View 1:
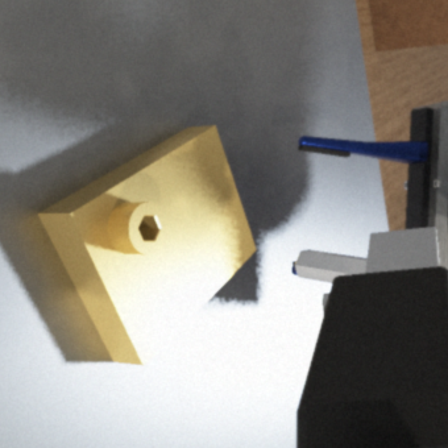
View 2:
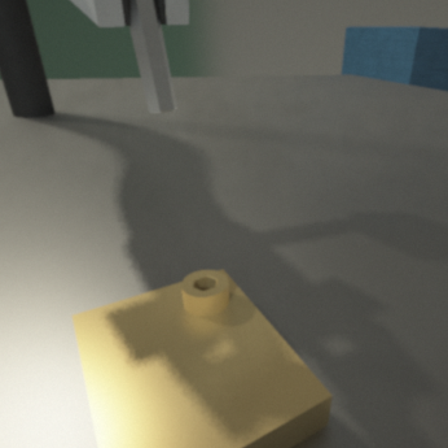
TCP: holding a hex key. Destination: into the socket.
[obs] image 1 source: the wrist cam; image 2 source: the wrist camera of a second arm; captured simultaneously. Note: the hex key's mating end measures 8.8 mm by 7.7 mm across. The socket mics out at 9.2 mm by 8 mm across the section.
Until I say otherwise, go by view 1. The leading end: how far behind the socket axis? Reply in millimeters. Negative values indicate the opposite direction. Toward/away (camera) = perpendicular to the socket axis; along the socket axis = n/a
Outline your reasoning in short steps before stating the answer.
View 1: leading end at (302, 263), socket at (149, 228)
View 2: leading end at (163, 111), socket at (205, 282)
Let g be the gap along the axis, d the offset away from view 1's camera, and s the offset downward in view 1
s ≈ 9.5 mm
In view 1 it looks 38.9 mm out along the axis: 0.72 g + 0.69 d - 0.02 s = 38.9
In view 2 it looks 53.2 mm out along the axis: 0.81 g - 0.57 d + 0.13 s = 53.2
Solving: g = 60.0 mm, d = -5.9 mm
Answer: -5.9
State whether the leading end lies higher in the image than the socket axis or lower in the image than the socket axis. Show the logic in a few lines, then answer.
Leading end at (302, 263), socket at (149, 228)
Gap along the axis ≈ 59.9 mm
Pushed straight in, it lands at (134, 257)
Its miss has a component of 29.9 px toward the bottom of the picture
Scale that way ≈ 3.14 px/mm
Offset = 29.9 / 3.14 = 9.5 mm
Answer: Lower
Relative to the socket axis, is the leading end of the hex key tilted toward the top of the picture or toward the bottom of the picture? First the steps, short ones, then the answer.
Leading end at (302, 263)
10 mm back along its center line: (333, 268)
If it were straight, that would be at (334, 264)
The difference has a component of 4.0 px toward the bottom of the picture
At about 3.68 px/mm, that's 4.0 / 3.68 = 1.1 mm
Its rear end leans asin(1.1 / 10) = 6° that way, so its leading end points toward the top of the picture
Answer: Up
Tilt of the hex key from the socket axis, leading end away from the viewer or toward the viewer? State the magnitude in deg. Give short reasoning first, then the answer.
If it were straight, the hex key would be seen about 60° from end-on
It's seen about 58° from end-on
Its rear end leans 60 - 58 = 2° toward the viewer, so its leading end points away from the viewer
Answer: 2° away
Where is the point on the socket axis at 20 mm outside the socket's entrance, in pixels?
(200, 228)
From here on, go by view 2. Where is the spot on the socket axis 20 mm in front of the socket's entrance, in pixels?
(201, 235)
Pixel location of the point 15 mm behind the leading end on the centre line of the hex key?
(152, 56)
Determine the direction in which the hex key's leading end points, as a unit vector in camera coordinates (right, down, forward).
[0.08, 0.89, 0.44]
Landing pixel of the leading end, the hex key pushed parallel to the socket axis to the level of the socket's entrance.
(183, 273)
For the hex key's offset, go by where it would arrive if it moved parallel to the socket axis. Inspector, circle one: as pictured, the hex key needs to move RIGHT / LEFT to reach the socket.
Right
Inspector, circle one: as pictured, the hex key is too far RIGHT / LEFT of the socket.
Left
